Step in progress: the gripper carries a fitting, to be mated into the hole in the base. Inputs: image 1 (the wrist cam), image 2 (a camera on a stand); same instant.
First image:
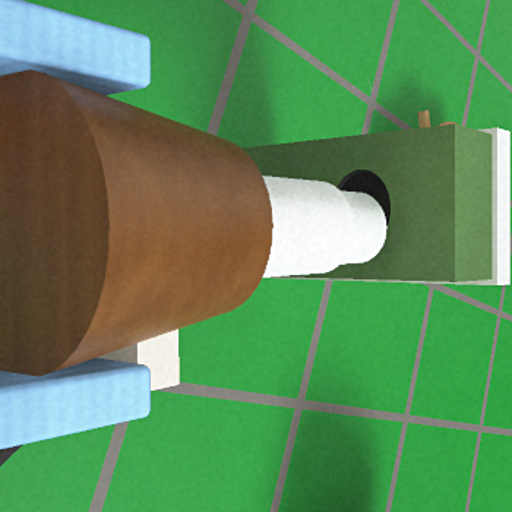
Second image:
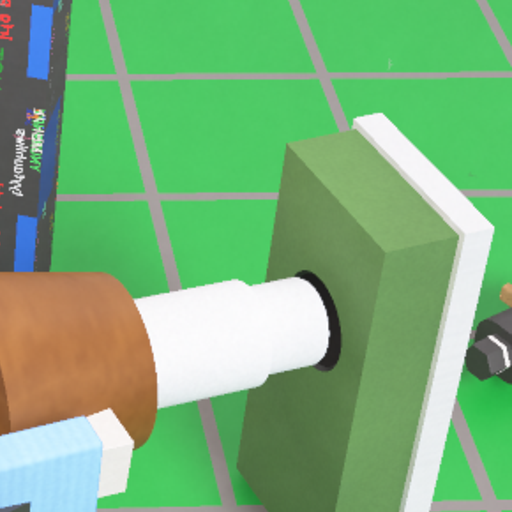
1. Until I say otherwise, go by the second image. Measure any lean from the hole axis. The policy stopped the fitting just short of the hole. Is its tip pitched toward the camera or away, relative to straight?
Its tip is pitched away from the camera.
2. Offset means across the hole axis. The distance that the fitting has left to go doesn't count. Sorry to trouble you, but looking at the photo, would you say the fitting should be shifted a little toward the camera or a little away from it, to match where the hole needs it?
away
